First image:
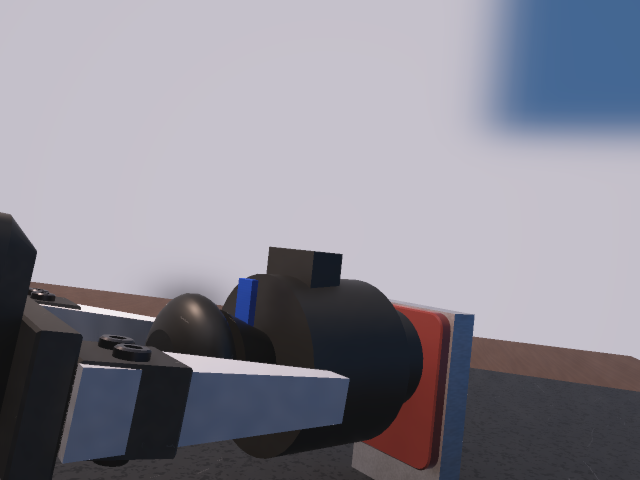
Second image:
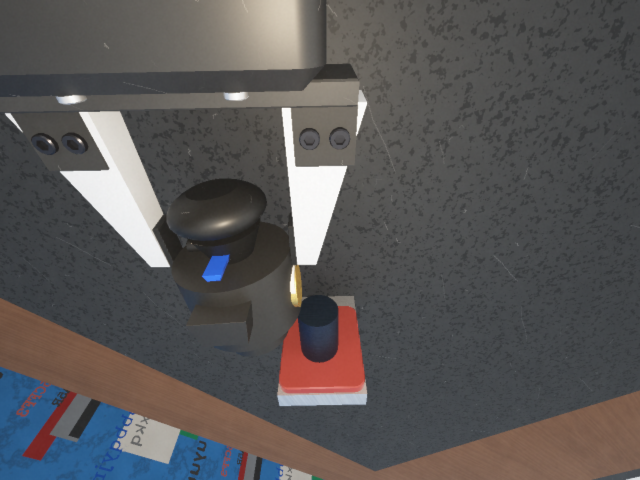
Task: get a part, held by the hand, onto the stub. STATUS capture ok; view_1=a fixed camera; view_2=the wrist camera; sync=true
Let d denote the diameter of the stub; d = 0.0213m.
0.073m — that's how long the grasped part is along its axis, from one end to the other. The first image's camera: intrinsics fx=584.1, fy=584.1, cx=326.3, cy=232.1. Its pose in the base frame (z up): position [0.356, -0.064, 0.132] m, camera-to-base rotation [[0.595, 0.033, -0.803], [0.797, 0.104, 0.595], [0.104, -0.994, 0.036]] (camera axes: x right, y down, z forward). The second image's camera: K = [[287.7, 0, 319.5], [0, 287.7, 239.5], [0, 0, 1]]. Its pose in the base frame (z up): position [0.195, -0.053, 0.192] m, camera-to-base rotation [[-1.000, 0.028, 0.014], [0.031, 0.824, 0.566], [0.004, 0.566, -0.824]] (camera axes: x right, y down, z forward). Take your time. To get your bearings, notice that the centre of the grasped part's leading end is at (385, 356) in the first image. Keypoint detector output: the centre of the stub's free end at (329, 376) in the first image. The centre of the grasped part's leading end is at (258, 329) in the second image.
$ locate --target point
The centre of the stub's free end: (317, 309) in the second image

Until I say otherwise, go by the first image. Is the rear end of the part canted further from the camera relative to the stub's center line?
no
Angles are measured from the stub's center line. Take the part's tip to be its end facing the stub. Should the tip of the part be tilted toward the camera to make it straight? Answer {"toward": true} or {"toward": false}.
{"toward": true}
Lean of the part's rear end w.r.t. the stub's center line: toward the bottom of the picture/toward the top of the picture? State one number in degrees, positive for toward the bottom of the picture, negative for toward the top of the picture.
1
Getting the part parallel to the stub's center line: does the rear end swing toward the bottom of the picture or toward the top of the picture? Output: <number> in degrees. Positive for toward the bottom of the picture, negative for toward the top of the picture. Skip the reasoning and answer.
-1
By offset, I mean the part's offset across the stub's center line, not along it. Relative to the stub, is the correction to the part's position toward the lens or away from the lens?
Away from the lens
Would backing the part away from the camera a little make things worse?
No
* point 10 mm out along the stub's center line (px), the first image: (305, 377)
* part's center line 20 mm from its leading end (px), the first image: (336, 359)
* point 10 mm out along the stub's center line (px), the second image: (317, 296)
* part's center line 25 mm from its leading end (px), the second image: (246, 291)
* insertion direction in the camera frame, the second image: [0.03, 0.82, 0.57]
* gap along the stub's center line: 1 mm
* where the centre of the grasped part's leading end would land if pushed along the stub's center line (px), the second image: (259, 331)
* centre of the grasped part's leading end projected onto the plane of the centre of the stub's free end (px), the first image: (389, 356)
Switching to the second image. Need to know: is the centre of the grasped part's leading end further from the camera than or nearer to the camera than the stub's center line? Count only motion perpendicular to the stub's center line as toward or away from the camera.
nearer
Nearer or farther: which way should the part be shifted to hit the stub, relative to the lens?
Farther
